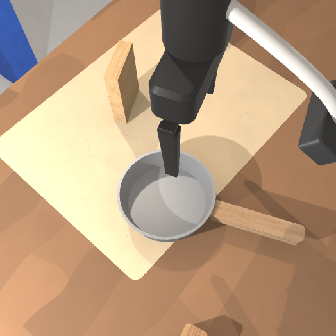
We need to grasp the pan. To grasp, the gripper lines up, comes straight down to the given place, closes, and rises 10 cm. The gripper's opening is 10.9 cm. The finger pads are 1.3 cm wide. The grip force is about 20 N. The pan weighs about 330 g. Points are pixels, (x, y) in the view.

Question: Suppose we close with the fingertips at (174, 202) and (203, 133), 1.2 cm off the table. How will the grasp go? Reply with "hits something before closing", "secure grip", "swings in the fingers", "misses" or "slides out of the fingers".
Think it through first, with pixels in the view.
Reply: Way in: clear.
The fingers overlap it by 2.1 cm from their tips.
Width at the pads: 1.0 cm
Once gripped, the pads press on it about 10° from head-on.
Weight: about 330 g
Center of mass: (174, 201), 5.4 cm horizontally from the middle of where it's gripped
That's more twist than the pads can resist.
Answer: swings in the fingers
